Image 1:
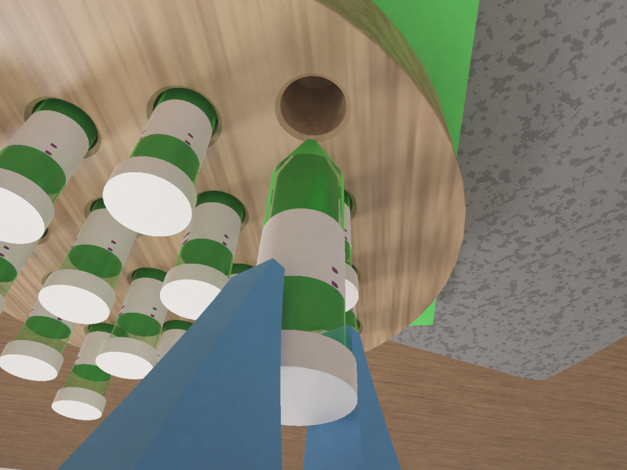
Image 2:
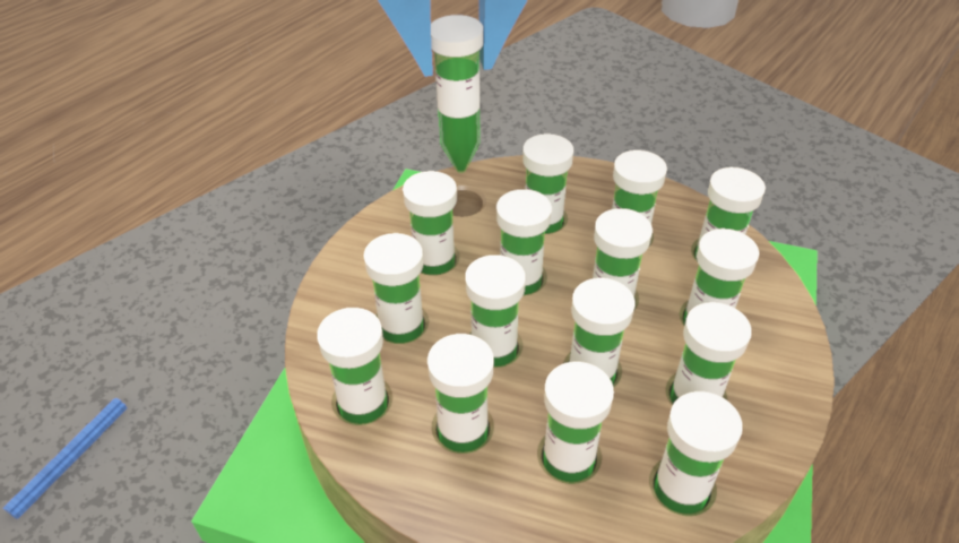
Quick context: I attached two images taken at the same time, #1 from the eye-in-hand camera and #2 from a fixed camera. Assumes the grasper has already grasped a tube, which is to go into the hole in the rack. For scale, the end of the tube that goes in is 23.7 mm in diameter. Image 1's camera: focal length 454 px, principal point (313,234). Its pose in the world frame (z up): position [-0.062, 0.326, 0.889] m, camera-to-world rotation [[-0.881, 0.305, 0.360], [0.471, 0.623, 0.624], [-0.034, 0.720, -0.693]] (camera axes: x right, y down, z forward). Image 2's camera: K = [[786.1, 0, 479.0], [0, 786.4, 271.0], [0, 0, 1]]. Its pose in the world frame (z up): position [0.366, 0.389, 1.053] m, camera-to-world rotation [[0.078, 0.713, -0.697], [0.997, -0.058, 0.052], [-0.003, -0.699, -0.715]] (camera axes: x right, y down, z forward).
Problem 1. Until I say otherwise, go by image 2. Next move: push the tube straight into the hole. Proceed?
Yes. It's lined up and straight, so push it straight in.
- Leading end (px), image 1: (310,145)
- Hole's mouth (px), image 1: (313,109)
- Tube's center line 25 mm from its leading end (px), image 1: (307,190)
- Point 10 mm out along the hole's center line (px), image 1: (312,123)
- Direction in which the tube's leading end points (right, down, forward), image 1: [0.04, -0.71, 0.70]
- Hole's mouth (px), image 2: (462,200)
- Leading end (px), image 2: (461,170)
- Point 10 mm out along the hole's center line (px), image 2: (461,188)
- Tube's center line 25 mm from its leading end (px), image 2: (459,136)
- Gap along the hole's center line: 25 mm
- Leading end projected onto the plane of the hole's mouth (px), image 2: (462,200)
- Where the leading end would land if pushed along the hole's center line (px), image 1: (313,109)
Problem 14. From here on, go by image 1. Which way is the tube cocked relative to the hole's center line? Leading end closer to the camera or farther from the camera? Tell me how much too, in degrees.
0°
